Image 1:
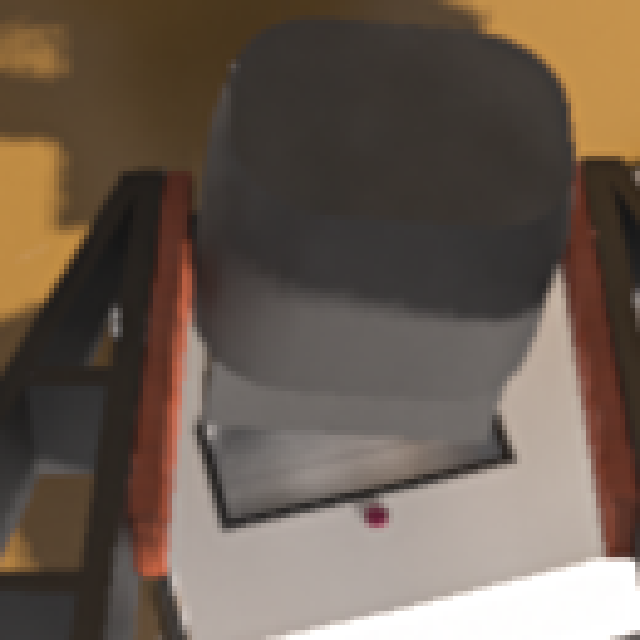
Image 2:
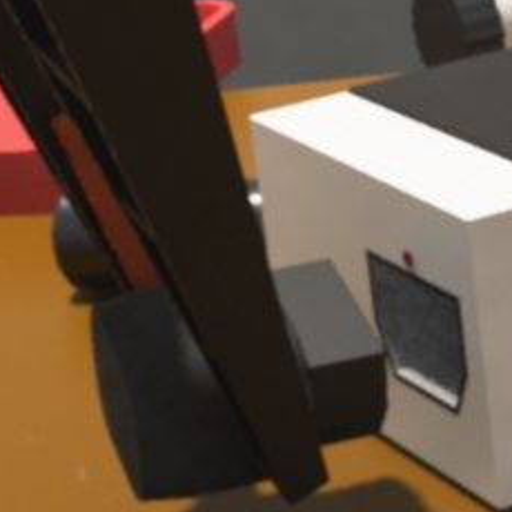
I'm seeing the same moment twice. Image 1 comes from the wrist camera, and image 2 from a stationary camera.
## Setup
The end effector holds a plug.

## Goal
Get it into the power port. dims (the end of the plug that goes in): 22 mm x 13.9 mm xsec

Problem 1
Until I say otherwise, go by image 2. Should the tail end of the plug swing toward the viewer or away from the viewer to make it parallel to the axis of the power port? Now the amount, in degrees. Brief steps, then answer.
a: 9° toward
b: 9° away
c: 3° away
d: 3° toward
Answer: If it were straight, the plug would be seen about 67° from end-on
It's seen about 76° from end-on
Its tail end leans 76 - 67 = 9° away from the viewer, so its leading end points toward the viewer
So: a

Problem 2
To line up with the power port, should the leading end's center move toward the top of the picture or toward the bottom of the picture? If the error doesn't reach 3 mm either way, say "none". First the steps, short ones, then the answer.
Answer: Leading end at (359, 351), power port at (418, 334)
Gap along the axis ≈ 8.0 mm
Pushed straight in, it lands at (418, 334)
Its miss has a component of 0.4 px toward the top of the picture
Scale that way ≈ 8.21 px/mm
Offset = 0.4 / 8.21 = 0.0 mm
So: none

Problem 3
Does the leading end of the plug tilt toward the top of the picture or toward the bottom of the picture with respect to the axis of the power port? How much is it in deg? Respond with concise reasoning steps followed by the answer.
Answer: Leading end at (359, 351)
30 mm back along its center line: (115, 403)
If it were straight, that would be at (129, 420)
The difference has a component of 20.0 px toward the top of the picture
At about 8.6 px/mm, that's 20.0 / 8.6 = 2.3 mm
Its tail end leans asin(2.3 / 30) = 4° that way, so its leading end points toward the bottom of the picture
So: 4° down

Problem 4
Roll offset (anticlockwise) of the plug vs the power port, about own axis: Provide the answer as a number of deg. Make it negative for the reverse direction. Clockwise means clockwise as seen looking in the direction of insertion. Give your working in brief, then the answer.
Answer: Across its leading end, its midline runs from (357, 303) to (362, 399)
Matched to the power port, that would run from (353, 297) to (366, 405)
So it's rolled about 14° clockwise
So: -14
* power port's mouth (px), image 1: (345, 416)
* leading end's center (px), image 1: (342, 363)
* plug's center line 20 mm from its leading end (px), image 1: (382, 208)
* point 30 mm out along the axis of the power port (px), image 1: (333, 196)
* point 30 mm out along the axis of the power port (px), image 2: (193, 401)
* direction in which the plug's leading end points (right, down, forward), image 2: [0.94, -0.19, 0.30]
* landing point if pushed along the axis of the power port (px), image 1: (345, 416)
